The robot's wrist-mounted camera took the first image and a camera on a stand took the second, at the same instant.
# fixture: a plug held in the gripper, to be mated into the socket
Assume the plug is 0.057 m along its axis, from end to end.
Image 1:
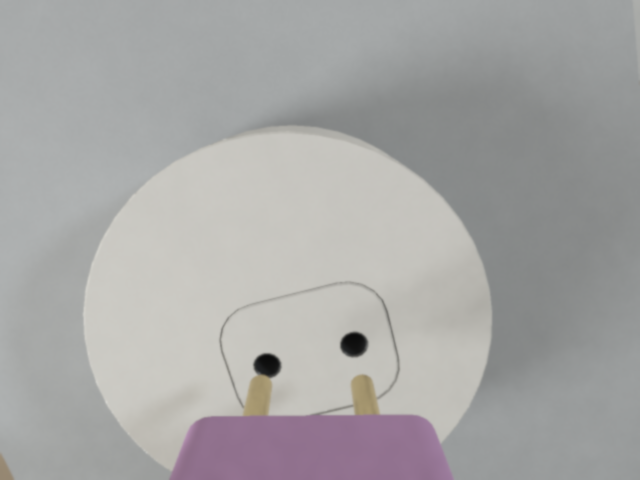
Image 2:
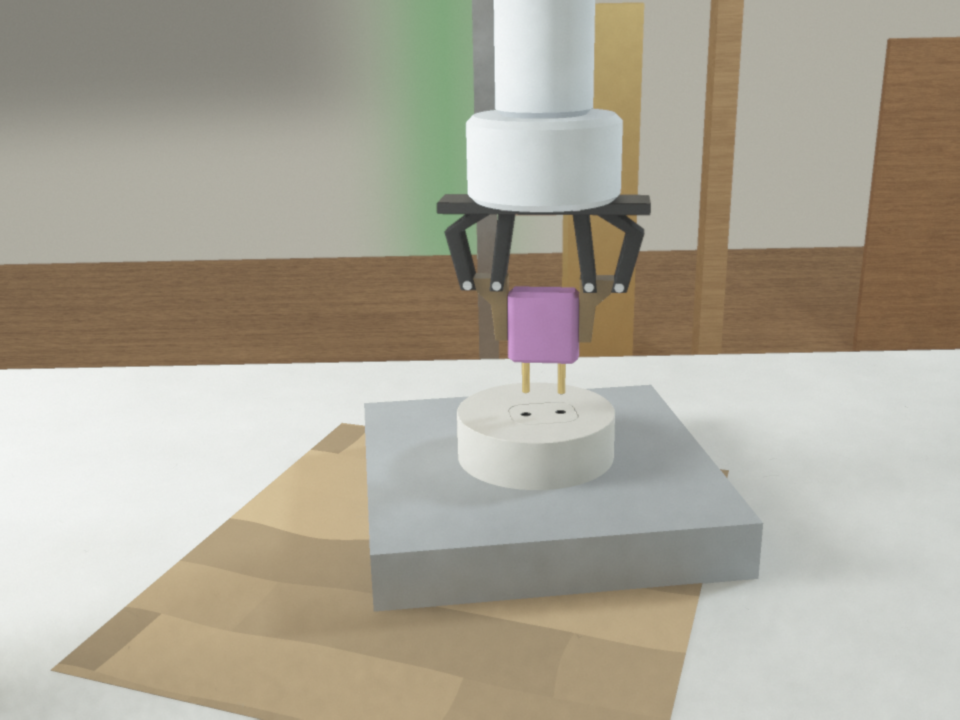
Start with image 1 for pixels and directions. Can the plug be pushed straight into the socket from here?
Not yet. Roll the plug 15° counterclockwise, as seen from its back end. Then slide it straight in.
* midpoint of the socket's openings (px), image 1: [310, 355]
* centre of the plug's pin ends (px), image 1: [311, 383]
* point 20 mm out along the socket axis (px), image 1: [310, 411]
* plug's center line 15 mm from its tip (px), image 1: [311, 434]
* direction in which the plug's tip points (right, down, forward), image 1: [-0.02, -0.26, 0.96]
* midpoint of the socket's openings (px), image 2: [543, 413]
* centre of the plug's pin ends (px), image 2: [543, 392]
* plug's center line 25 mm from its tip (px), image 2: [543, 348]
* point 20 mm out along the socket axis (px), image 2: [543, 378]
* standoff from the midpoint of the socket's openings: 12 mm
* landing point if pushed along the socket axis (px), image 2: [543, 412]
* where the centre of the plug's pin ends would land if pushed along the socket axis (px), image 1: [311, 353]
